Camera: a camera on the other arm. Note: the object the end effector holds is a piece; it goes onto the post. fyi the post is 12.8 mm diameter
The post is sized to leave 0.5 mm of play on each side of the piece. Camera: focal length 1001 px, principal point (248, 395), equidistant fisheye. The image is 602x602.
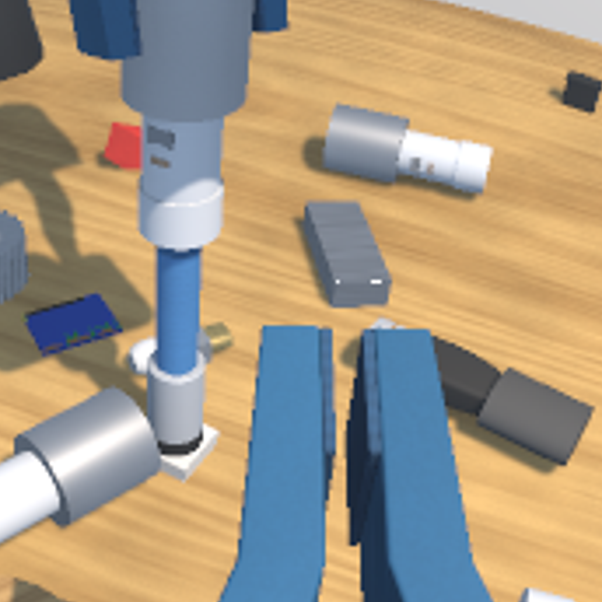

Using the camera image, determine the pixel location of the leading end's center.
(179, 226)
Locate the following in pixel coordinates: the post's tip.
(179, 245)
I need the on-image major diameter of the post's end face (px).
46 px
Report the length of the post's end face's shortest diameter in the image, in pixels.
27 px
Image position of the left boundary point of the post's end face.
(156, 244)
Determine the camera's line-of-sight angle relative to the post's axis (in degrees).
54°
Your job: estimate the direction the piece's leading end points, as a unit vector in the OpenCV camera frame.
[-0.06, 0.71, 0.70]
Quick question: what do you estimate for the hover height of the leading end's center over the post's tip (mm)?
7 mm
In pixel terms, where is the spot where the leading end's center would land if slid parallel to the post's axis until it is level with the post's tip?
(179, 245)
